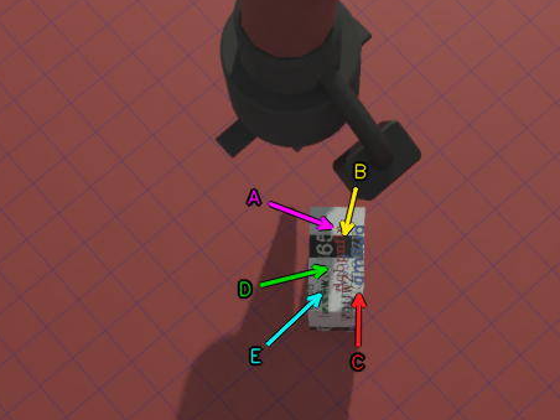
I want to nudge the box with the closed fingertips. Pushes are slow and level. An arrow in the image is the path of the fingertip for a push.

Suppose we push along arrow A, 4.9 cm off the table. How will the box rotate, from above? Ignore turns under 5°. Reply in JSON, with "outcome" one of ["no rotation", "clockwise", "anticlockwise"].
{"outcome": "clockwise"}
